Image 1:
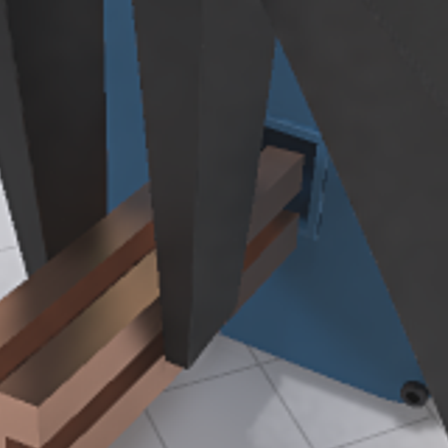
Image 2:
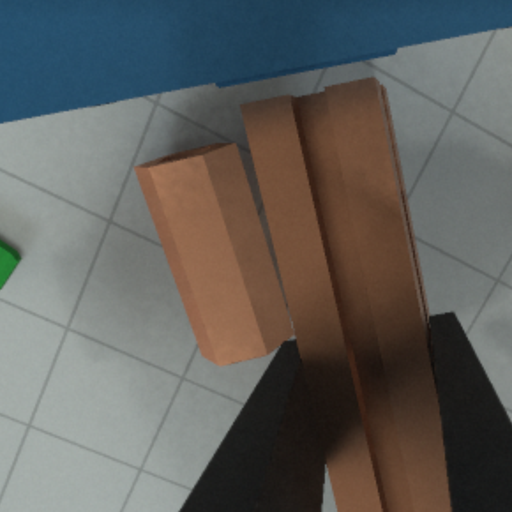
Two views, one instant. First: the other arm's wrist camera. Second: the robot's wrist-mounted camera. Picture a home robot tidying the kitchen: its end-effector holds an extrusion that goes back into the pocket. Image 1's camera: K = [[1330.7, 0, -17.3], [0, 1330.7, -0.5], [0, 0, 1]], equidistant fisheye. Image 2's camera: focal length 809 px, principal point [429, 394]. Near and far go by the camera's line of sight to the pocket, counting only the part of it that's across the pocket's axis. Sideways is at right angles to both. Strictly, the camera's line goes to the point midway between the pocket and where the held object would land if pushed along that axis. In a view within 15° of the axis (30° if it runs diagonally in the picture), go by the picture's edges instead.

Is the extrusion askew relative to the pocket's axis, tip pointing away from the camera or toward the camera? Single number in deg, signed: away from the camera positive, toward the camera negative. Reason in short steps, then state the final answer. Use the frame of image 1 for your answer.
If it were straight, the extrusion would be seen about 43° from end-on
It's seen about 35° from end-on
Its back end leans 43 - 35 = 8° toward the camera, so its tip points away from the camera
Final answer: +8
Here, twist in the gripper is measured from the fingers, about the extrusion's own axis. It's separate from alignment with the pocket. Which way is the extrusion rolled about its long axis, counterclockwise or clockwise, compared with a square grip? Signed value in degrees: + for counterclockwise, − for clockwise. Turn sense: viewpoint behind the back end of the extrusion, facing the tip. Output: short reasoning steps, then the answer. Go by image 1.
Across its tip, its midline runs from [206, 177] to [300, 201]
Square in the fingers, that would run from [207, 175] to [299, 203]
So it's rolled about 3° counterclockwise
Final answer: +3
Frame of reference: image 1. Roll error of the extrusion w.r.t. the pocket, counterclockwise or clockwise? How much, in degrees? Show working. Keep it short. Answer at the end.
Across its tip, its midline runs from [206, 177] to [300, 201]
Matched to the pocket, that would run from [207, 173] to [299, 205]
So it's rolled about 5° counterclockwise
Final answer: 5° counterclockwise
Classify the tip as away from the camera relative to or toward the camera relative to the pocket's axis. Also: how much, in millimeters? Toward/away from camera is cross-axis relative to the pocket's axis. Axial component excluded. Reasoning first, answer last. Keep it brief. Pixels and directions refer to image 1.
Image 1: tip at [252, 189], pocket at [263, 170]
Image 2: tip at [318, 95], pocket at [311, 67]
Let g be the gap along the axis, d the offset away from image 1's camera, and s the offset to the right in image 1
s ≈ 0.8 mm
In image 1 it looks 4.0 mm out along the axis: 0.67 g + 0.74 d = 4.0
In image 2 it looks 4.1 mm out along the axis: 1.0 g - 0.02 d - 0.01 s = 4.1
Solving: g = 4.1 mm, d = 1.7 mm
Final answer: 1.7 mm away
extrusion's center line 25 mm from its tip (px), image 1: [193, 245]
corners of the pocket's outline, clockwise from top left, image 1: [218, 110], [317, 143], [306, 230], [212, 196]
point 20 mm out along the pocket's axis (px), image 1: [215, 226]
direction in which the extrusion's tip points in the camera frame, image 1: [0.58, -0.29, 0.76]
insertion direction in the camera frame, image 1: [0.59, -0.42, 0.69]
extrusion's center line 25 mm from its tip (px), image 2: [352, 255]
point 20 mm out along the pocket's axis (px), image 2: [340, 199]
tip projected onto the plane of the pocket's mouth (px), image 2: [311, 67]
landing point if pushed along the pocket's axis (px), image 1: [262, 178]
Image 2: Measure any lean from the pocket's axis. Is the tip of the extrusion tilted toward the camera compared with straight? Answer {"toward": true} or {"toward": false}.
{"toward": false}
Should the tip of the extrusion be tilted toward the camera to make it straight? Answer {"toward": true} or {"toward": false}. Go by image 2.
{"toward": true}
